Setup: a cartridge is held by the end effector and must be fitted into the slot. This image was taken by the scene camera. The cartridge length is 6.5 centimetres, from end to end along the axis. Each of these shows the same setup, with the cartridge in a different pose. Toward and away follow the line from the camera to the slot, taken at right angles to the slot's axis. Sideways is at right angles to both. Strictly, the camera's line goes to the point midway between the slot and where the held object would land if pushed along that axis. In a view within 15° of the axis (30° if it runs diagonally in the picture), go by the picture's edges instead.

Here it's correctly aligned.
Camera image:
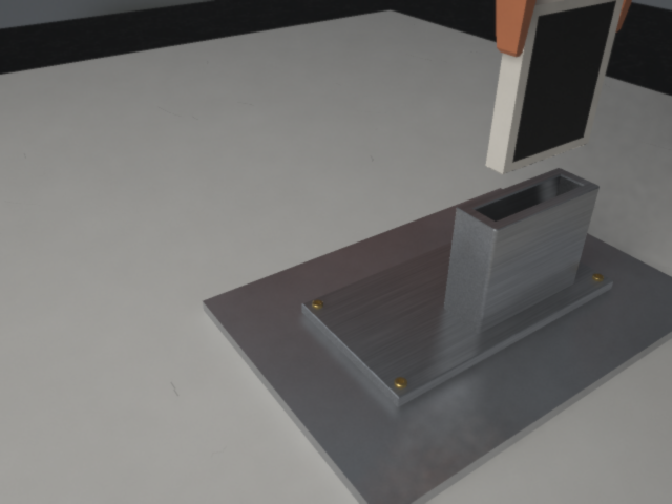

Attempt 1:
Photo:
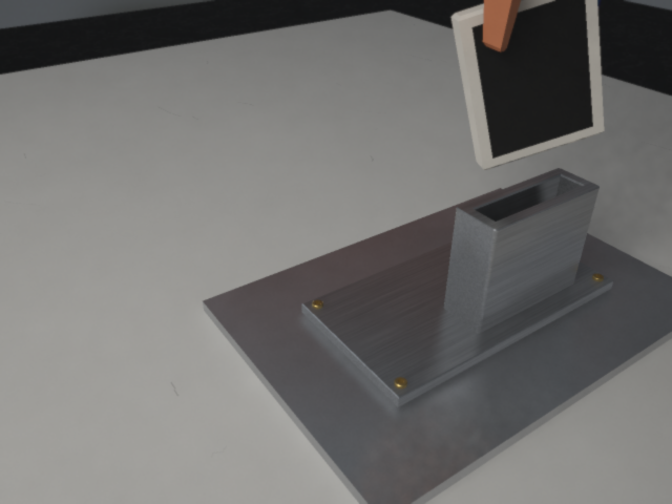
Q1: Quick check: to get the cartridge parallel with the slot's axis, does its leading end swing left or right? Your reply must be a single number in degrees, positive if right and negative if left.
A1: -15
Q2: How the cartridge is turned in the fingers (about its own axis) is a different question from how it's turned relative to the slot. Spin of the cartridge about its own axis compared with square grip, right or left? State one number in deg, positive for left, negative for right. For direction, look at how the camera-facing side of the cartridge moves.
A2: 27
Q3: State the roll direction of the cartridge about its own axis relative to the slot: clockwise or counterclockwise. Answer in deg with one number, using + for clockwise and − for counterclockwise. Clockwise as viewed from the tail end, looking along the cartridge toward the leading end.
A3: 26
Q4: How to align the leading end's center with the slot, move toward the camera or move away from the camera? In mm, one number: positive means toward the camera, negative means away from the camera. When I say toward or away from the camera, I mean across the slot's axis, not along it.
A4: 8.7

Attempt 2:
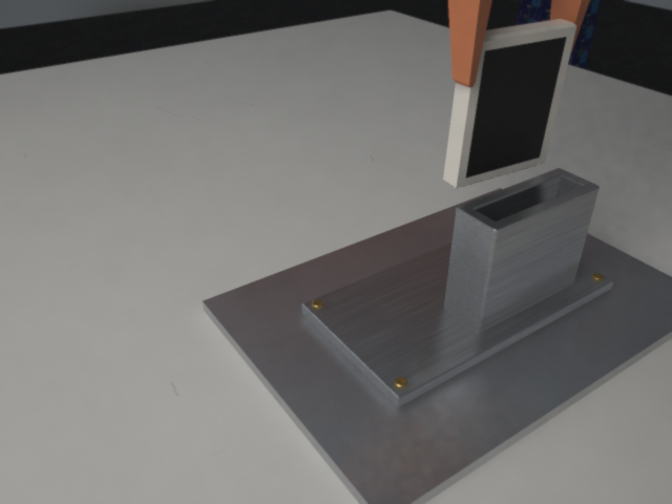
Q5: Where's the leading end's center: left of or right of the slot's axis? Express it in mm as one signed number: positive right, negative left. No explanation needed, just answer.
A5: -16.9
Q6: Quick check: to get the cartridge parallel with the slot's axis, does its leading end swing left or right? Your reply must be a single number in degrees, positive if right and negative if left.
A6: 1
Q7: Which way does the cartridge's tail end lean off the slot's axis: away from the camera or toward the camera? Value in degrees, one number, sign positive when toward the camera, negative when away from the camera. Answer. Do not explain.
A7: 1
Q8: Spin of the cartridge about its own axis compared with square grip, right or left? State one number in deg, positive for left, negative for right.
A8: 5
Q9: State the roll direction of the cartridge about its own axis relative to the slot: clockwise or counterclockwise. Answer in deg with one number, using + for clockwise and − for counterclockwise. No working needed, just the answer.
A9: 5
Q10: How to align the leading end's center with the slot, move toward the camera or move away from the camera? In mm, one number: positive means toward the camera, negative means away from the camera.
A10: 15.1

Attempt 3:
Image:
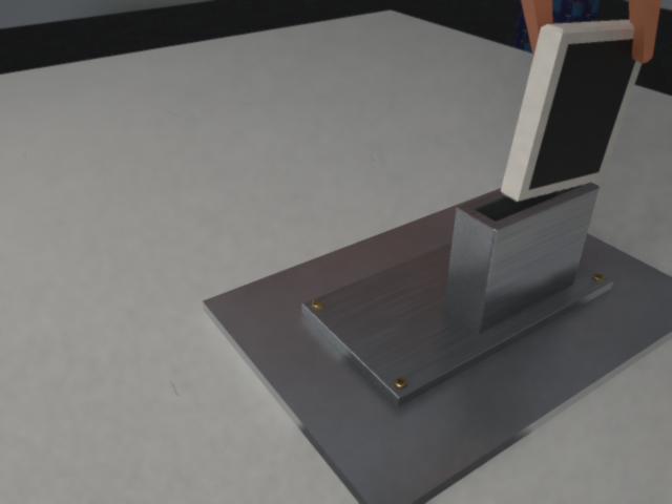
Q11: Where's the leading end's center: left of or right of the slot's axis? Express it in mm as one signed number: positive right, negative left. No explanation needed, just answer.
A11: 8.3
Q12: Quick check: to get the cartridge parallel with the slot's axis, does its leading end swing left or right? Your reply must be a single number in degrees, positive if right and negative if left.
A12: 4
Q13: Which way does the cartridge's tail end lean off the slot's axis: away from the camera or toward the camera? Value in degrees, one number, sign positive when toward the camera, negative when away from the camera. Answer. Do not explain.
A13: -4
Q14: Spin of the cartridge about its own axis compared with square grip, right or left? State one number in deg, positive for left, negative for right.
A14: -31
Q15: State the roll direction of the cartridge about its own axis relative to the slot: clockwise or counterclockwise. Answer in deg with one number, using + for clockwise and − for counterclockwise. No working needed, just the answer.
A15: 2
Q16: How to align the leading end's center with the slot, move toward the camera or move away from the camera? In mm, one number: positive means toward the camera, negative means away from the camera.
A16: -7.0
